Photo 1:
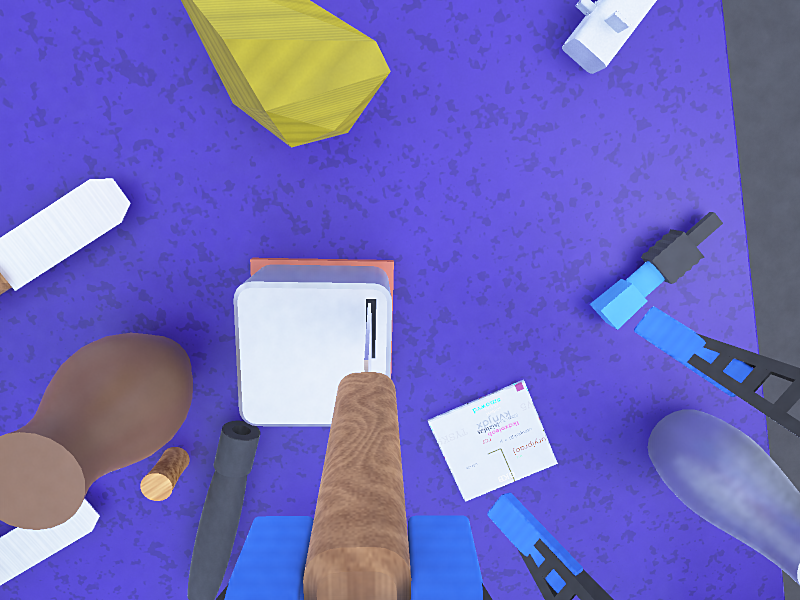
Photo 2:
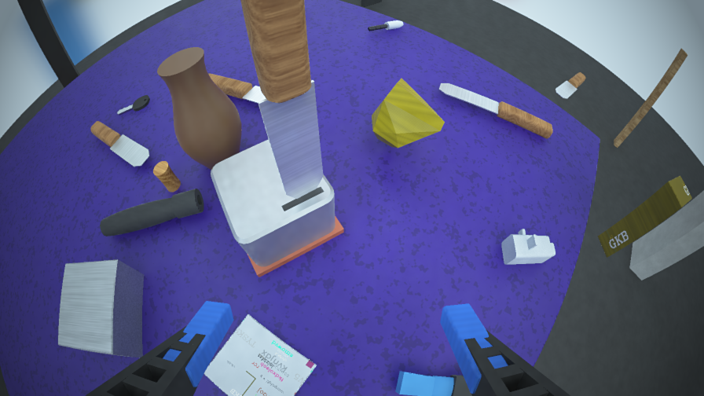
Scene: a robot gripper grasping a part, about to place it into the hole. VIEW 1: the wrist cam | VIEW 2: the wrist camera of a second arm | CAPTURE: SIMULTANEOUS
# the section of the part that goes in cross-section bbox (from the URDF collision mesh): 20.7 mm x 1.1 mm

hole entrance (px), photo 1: [370, 329]
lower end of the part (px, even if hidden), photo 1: [370, 324]
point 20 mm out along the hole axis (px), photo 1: [370, 346]
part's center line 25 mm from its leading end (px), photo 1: [369, 346]
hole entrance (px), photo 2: [302, 198]
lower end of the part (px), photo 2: [306, 193]
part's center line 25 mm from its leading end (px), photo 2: [300, 162]
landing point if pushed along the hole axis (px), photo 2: [307, 196]
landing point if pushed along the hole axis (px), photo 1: [370, 322]

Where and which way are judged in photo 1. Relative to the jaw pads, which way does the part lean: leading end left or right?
left

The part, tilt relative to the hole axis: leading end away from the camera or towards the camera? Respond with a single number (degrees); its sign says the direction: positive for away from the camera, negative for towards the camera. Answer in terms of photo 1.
-1

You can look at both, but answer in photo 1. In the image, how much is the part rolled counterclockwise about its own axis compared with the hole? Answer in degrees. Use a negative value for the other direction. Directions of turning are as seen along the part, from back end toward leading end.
+1

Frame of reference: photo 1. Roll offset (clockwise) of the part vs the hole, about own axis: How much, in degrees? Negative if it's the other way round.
-1

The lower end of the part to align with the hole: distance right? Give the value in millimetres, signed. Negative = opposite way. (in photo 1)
+0.2

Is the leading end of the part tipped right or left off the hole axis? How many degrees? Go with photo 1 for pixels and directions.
1 deg right

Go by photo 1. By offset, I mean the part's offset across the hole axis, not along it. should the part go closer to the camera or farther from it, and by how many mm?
farther from the camera, 2.6 mm

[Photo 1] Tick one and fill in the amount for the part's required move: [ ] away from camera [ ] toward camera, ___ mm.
Away from camera, 2.6 mm
